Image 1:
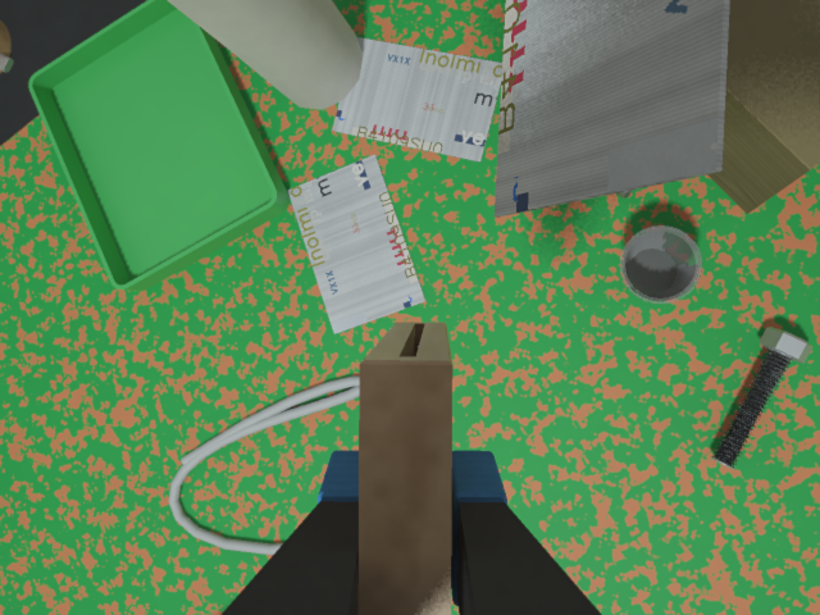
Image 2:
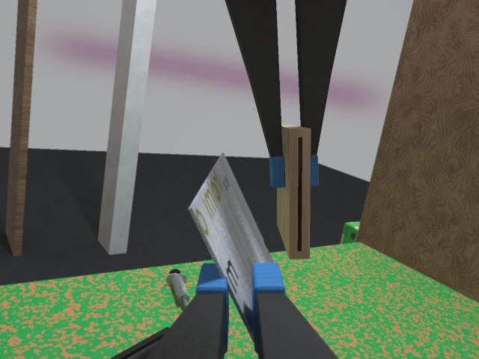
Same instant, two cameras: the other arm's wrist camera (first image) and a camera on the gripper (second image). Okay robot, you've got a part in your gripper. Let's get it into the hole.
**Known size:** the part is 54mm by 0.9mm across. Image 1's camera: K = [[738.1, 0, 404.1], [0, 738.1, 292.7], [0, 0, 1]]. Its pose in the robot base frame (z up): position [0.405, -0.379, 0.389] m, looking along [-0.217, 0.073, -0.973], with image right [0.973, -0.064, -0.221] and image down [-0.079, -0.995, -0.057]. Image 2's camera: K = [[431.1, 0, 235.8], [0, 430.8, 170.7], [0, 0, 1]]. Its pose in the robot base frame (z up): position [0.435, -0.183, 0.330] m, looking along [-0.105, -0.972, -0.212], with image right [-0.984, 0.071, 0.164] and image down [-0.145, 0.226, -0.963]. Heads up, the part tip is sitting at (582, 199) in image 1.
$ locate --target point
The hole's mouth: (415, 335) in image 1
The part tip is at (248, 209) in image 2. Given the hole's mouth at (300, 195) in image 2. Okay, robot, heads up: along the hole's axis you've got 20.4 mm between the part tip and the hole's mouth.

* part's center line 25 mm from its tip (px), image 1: (590, 34)
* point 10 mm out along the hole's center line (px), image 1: (415, 268)
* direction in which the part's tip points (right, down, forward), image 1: [-0.06, 1.00, -0.02]
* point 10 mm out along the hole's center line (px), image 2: (303, 199)
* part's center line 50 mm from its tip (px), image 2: (244, 253)
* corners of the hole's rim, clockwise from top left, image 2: (298, 138), (302, 138), (301, 250), (297, 250)
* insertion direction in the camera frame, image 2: [0.00, -0.13, 0.99]
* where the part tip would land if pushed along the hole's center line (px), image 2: (247, 200)
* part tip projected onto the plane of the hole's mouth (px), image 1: (580, 336)
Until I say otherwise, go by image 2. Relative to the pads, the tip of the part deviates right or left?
right
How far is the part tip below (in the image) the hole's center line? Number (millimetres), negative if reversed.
2.4
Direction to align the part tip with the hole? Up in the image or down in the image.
up
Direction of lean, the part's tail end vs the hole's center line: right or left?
left
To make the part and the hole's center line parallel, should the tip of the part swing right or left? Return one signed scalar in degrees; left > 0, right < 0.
3
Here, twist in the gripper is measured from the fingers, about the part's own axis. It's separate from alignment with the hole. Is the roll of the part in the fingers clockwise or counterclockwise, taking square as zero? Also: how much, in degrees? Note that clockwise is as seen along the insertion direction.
counterclockwise, 24 deg
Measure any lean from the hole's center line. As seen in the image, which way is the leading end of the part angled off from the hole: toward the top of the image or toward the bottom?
top
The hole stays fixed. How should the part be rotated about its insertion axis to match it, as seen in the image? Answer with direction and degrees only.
clockwise 24 degrees
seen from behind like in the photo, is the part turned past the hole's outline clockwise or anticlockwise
anticlockwise
